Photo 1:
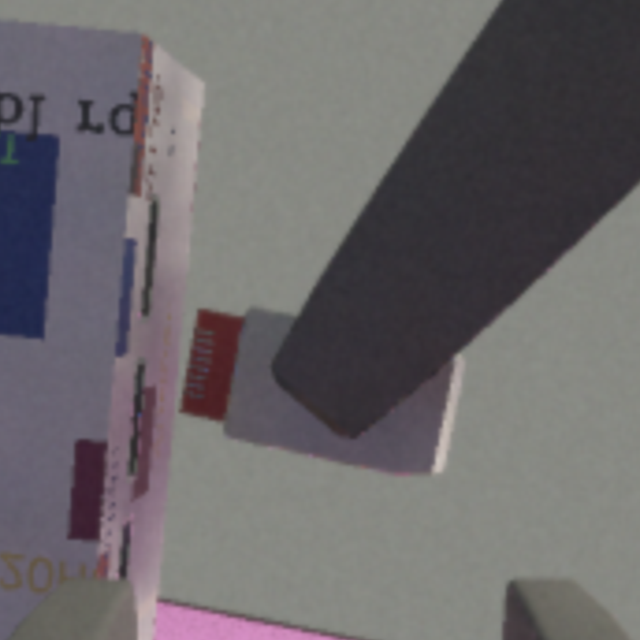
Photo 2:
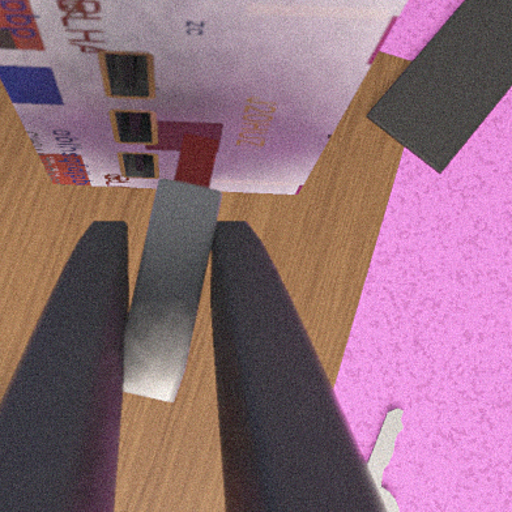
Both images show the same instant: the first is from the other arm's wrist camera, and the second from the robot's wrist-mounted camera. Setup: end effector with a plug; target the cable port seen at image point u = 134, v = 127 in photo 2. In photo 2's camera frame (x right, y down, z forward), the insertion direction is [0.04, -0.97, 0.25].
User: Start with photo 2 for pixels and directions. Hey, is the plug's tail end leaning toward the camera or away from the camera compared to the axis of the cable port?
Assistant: away
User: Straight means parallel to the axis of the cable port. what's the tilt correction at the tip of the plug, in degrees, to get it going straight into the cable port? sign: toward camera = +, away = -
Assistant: -6°
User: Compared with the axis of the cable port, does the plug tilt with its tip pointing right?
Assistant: yes
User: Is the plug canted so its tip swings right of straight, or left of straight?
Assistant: Right
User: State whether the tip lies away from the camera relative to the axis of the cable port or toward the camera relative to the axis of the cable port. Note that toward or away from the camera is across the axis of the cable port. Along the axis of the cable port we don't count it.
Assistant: toward
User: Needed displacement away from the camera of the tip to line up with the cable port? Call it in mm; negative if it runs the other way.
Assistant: 11
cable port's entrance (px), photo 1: (136, 420)
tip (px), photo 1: (193, 360)
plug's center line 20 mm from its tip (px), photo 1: (300, 383)
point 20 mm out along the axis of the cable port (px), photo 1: (251, 432)
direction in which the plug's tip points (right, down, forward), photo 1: [-0.95, -0.22, 0.22]
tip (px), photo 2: (200, 147)
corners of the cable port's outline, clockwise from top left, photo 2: (114, 110), (150, 112), (152, 143), (119, 141)
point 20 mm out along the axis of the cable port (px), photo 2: (128, 222)
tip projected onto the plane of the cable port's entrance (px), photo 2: (201, 113)
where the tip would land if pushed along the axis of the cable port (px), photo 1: (155, 356)
